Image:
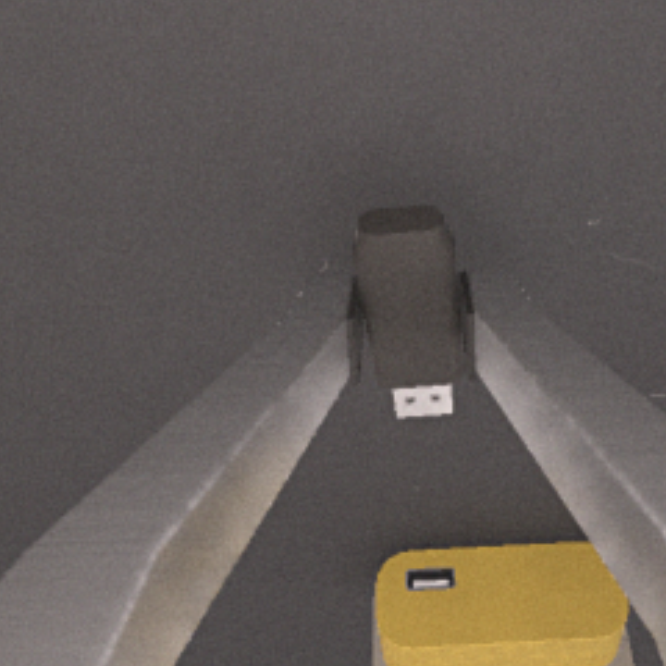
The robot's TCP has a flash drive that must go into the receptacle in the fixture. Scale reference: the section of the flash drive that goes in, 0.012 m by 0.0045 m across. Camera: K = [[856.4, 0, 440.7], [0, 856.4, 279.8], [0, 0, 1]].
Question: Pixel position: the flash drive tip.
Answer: [424, 407]
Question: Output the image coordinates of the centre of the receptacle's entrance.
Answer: [430, 578]
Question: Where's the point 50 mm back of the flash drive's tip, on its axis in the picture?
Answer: [401, 230]
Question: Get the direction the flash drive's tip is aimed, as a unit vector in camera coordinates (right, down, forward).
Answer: [0.07, 0.72, 0.69]
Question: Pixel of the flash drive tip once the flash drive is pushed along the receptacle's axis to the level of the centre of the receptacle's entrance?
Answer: [436, 590]
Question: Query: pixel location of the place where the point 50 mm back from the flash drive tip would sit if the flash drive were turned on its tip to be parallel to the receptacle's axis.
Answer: [413, 229]
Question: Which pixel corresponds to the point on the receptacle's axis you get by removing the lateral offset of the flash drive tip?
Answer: [417, 395]
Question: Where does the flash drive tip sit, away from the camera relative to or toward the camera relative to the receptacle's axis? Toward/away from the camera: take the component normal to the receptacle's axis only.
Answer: toward
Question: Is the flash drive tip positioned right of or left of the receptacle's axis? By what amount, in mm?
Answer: right, 1.3 mm
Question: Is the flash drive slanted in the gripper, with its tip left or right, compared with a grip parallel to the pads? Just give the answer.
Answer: right
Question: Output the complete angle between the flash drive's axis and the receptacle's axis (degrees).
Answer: 2.5 deg
